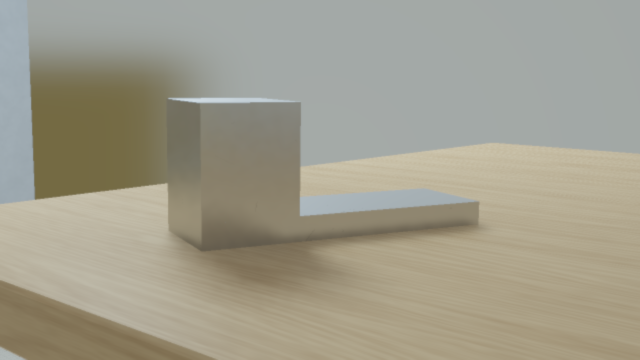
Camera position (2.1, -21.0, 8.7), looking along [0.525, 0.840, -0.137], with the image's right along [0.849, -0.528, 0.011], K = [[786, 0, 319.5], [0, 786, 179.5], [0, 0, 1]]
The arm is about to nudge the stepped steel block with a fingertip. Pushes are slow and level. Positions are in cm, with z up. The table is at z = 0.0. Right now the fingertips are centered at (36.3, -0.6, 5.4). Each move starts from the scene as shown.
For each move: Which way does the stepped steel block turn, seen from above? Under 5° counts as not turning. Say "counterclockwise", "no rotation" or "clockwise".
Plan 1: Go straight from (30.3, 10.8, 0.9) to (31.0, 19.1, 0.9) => counterclockwise
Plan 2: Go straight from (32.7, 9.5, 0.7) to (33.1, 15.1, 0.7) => counterclockwise
